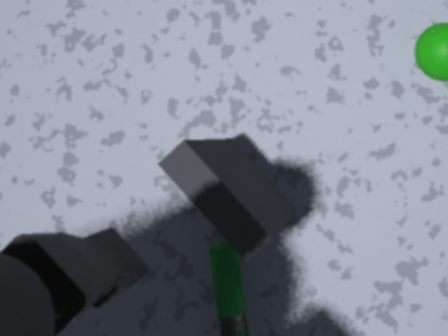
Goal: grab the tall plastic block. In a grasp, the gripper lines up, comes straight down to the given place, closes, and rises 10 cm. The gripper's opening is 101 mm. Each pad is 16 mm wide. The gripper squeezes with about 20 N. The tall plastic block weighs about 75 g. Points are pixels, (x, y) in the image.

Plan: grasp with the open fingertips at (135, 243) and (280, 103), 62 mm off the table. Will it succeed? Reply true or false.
true
